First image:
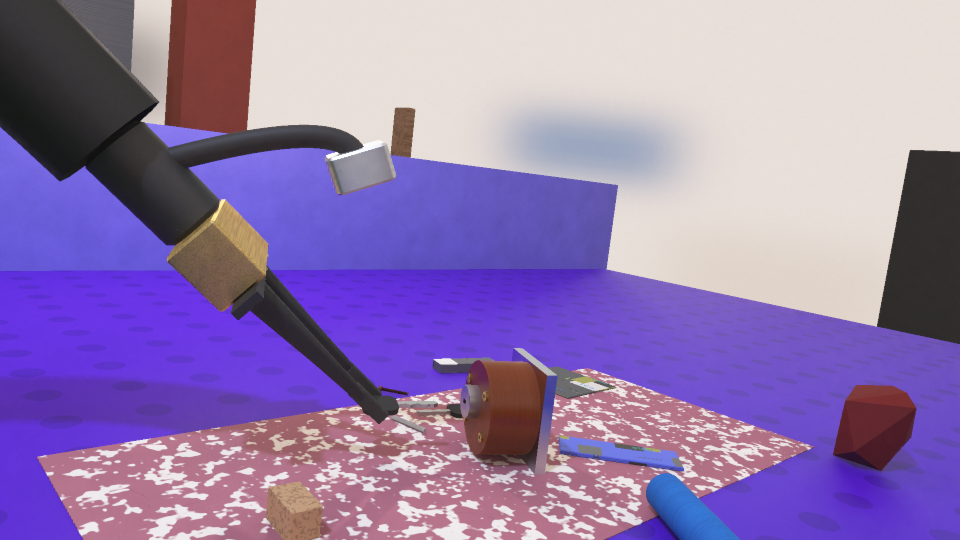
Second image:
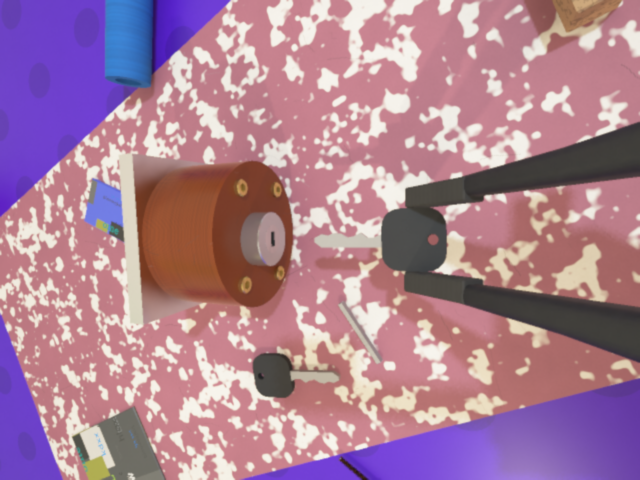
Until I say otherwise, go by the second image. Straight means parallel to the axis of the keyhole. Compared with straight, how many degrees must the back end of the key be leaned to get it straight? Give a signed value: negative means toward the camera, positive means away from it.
-2°

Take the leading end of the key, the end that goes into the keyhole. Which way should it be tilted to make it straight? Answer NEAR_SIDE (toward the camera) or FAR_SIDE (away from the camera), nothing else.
FAR_SIDE

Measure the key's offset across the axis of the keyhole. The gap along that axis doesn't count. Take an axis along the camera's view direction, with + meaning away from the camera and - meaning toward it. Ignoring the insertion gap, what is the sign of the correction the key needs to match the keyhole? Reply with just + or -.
-

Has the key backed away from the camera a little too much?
Yes

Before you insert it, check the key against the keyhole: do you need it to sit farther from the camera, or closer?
Closer
